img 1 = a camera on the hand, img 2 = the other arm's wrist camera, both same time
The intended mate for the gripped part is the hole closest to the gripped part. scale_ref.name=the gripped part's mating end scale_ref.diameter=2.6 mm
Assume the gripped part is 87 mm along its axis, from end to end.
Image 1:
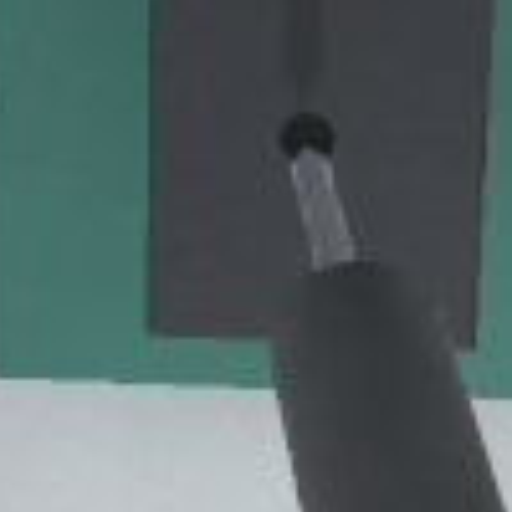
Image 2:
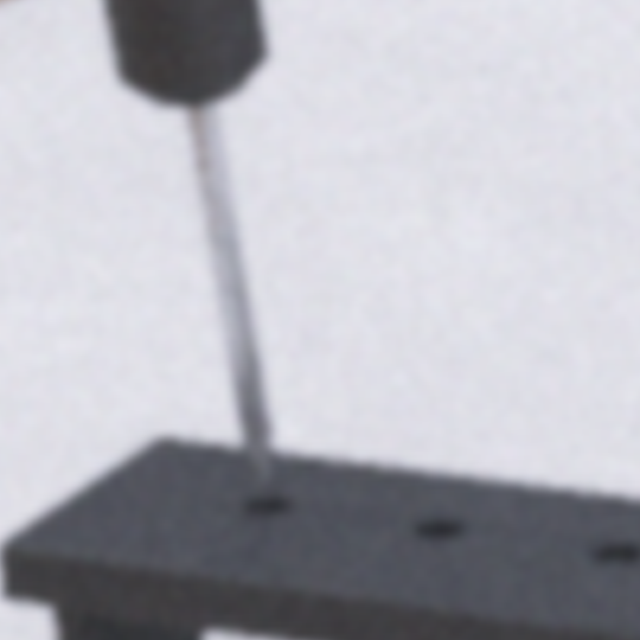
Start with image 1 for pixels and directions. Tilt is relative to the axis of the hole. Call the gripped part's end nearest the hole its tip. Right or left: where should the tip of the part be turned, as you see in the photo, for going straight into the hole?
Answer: right
